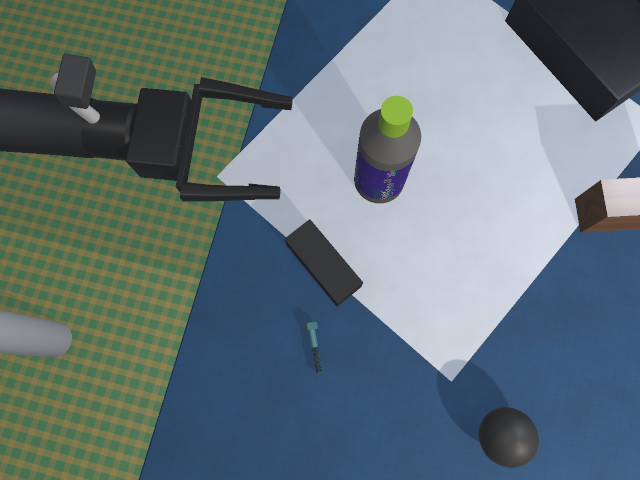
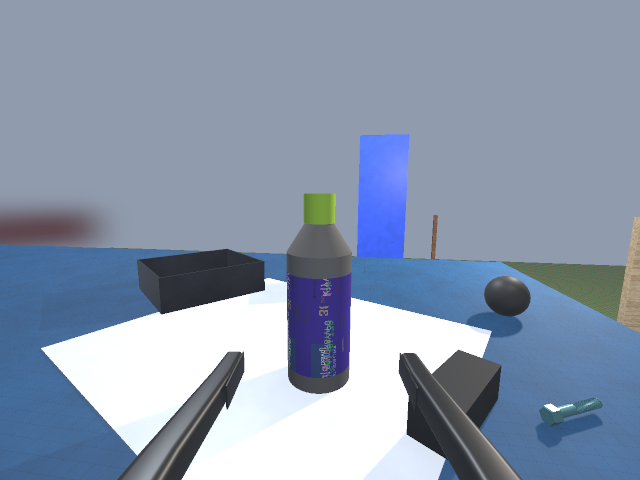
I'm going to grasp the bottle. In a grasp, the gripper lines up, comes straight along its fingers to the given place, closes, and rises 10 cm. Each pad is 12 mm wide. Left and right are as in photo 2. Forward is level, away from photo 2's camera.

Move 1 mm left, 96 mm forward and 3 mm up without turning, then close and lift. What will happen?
It's held firmly, and lifts cleanly.

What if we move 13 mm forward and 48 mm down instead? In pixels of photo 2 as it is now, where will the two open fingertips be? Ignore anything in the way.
(251, 418) and (390, 419)

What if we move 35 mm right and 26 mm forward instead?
(305, 340) and (440, 341)
